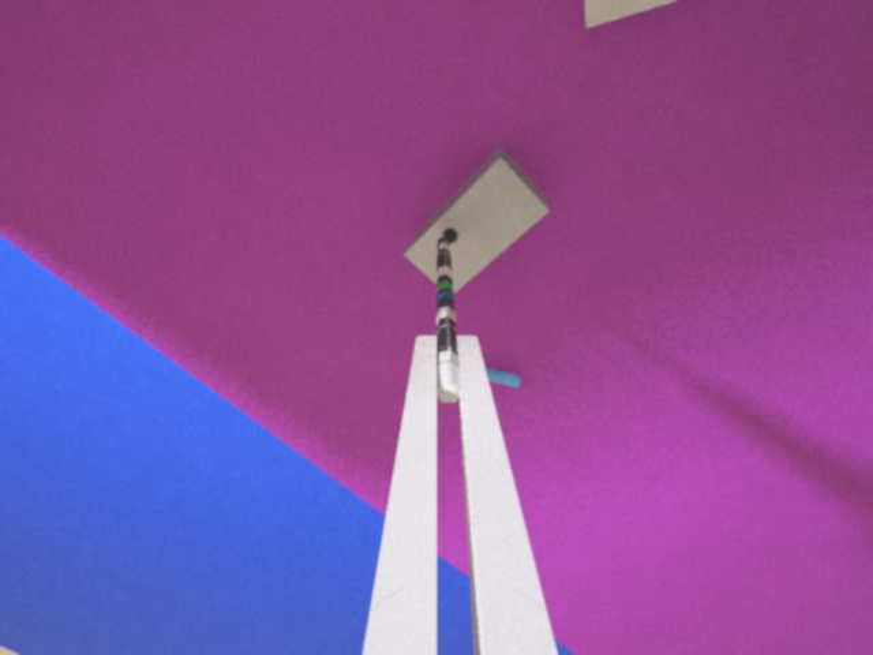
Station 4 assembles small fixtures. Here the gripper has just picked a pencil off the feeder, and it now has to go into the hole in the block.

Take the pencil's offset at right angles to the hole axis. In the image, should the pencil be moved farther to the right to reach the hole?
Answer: Yes

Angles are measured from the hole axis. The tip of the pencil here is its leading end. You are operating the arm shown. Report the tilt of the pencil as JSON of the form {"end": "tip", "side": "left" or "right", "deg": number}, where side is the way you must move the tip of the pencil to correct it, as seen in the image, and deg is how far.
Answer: {"end": "tip", "side": "right", "deg": 7}
